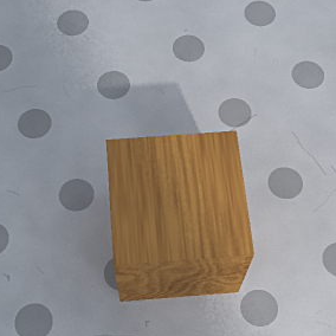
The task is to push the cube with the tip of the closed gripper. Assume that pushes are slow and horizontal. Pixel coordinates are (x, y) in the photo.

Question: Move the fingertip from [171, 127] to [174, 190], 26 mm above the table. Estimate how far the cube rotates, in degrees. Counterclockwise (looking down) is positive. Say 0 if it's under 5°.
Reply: 0

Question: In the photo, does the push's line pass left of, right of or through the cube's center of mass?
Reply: Through it

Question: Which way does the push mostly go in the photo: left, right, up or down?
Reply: down
